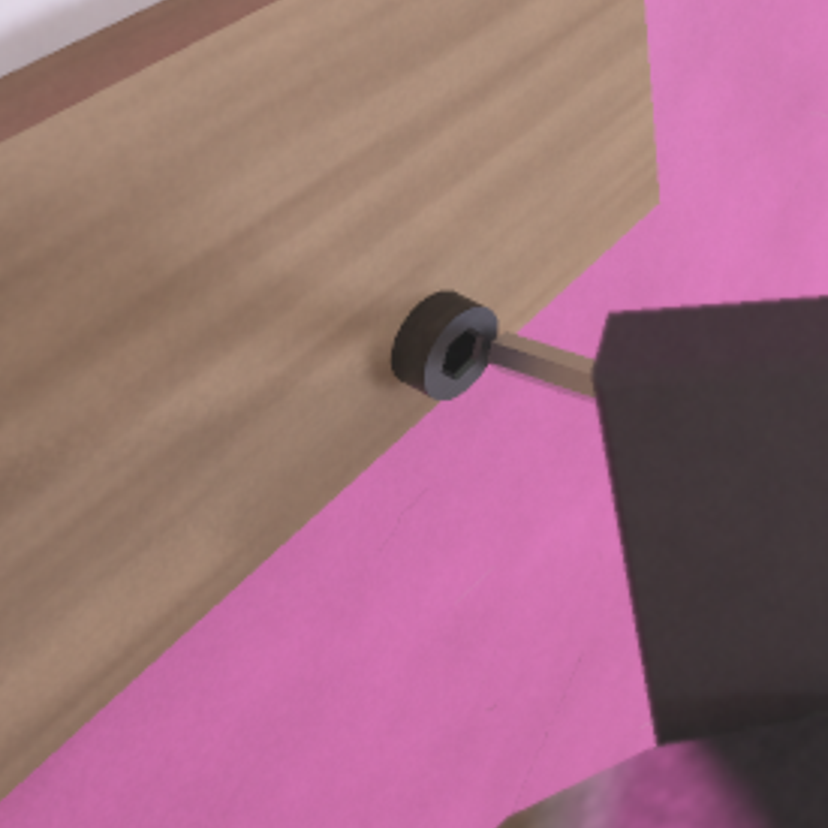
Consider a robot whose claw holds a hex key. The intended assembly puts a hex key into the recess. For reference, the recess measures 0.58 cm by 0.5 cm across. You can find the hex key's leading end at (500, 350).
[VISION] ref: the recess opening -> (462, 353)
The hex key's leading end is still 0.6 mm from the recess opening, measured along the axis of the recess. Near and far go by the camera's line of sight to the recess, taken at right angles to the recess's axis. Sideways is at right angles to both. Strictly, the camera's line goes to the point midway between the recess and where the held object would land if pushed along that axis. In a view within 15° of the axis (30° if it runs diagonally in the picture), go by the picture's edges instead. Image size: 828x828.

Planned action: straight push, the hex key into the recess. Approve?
No. Swing the hex key's rear end 6° toward the bottom of the picture and 10° to the far side, pivoting on its tip. Turn it 9° counterclockwise, as seen from its rear end. Shift the hex key 2.3 mm toward the bottom of the picture and 6.0 mm to the near side. Then slide it straight in.
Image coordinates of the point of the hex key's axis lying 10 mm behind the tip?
(560, 370)
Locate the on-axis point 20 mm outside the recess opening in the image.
(594, 421)
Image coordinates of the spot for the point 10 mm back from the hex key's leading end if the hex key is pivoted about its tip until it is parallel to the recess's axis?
(562, 382)
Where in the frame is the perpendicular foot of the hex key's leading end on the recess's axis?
(466, 355)
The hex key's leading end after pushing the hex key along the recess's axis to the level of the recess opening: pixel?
(497, 348)
